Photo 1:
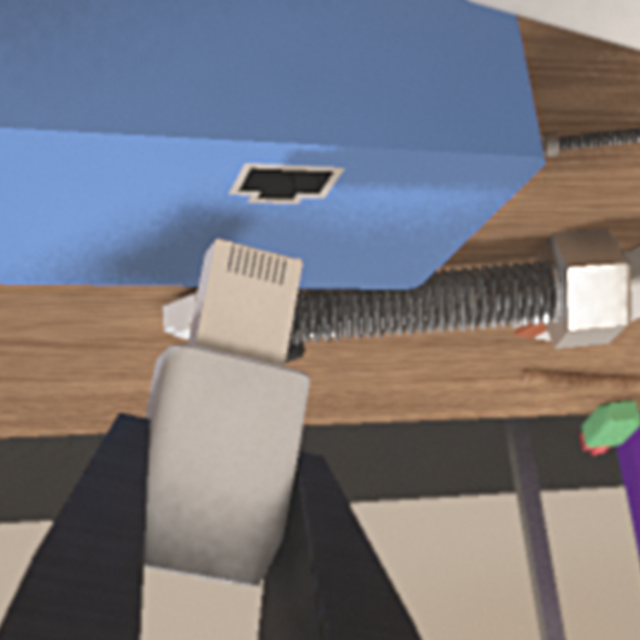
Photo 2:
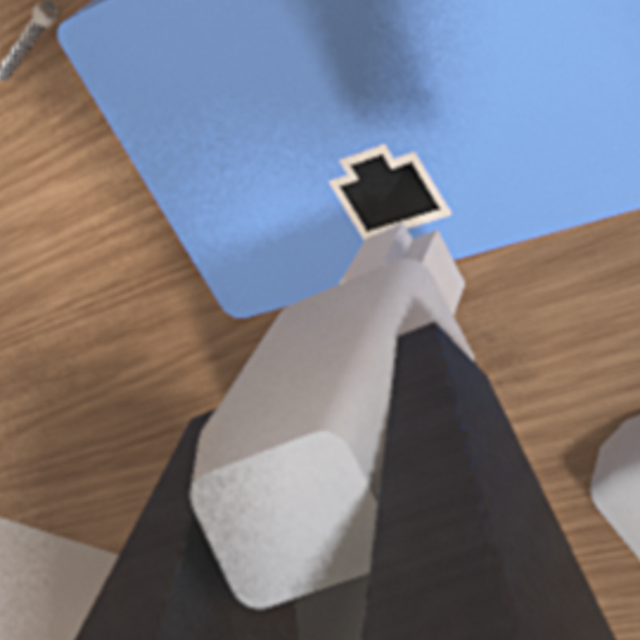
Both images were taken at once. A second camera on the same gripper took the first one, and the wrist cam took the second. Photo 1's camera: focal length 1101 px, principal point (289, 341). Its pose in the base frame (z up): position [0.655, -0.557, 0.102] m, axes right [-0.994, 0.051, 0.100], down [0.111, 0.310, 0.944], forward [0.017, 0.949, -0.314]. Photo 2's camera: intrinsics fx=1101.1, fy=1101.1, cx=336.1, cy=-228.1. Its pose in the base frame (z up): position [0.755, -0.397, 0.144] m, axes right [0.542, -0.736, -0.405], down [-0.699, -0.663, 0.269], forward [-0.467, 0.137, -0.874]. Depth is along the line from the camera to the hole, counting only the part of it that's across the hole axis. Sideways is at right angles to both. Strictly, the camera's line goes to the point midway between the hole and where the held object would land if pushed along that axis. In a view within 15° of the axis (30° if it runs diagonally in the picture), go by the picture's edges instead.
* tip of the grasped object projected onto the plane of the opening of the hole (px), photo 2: (443, 205)
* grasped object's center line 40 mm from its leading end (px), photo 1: (195, 561)
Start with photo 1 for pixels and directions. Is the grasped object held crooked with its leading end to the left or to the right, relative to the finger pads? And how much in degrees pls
0°
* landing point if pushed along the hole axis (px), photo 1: (245, 168)
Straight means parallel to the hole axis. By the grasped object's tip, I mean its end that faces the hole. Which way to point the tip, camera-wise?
Away from the camera.
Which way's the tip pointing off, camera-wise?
Toward the camera.
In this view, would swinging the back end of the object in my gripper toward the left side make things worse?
Yes
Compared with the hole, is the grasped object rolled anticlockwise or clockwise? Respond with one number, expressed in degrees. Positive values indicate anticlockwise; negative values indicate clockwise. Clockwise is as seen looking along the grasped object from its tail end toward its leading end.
0
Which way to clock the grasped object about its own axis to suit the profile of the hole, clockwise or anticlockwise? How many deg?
0°
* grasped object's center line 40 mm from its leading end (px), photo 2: (296, 506)
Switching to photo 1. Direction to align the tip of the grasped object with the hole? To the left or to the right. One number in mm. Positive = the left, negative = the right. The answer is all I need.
-5.3
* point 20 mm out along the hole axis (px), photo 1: (300, 315)
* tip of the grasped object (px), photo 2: (407, 273)
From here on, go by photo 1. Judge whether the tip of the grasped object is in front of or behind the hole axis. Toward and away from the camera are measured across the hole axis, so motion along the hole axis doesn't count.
in front
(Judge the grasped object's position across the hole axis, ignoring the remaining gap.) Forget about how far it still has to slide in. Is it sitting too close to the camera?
Yes
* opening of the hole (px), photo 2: (389, 197)
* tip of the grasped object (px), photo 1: (253, 255)
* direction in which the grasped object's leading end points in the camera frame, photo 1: [0.17, -0.95, 0.24]
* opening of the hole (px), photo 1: (286, 181)
